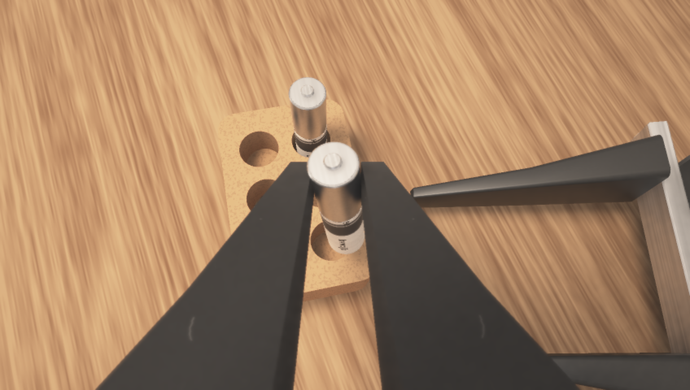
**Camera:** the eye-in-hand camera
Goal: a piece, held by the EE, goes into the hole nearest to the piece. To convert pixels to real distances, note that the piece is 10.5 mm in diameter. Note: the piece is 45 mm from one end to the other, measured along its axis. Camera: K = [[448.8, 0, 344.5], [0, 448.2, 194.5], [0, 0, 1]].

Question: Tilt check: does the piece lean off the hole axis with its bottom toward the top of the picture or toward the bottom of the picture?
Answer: down
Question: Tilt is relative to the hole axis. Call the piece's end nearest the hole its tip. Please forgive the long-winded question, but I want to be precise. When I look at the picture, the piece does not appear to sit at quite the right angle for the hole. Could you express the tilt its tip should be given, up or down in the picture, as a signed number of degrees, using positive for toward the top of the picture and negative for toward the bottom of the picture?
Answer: +6°
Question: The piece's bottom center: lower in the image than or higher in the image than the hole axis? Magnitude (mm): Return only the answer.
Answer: lower, 2.1 mm
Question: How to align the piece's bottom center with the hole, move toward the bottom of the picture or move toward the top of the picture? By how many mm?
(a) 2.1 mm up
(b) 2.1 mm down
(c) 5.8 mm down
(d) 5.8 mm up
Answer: a
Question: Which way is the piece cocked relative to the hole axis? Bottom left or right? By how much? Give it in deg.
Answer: right, 6 degrees
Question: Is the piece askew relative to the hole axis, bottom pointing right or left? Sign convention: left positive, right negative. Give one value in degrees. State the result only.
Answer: -6
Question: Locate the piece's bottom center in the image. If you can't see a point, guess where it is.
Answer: (346, 236)
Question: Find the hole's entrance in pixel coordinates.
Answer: (331, 240)
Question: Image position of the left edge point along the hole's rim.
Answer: (310, 239)
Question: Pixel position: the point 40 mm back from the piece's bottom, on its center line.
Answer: (334, 172)
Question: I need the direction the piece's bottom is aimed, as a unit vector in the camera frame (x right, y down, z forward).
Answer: [0.06, 0.42, 0.91]
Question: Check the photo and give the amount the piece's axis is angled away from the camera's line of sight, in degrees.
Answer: 20 degrees
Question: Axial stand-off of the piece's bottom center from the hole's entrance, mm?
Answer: Hard to tell from nearly end-on: about 0 to 15 mm. A look from the side would help.
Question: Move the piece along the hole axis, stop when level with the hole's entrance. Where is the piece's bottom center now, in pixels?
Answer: (344, 246)
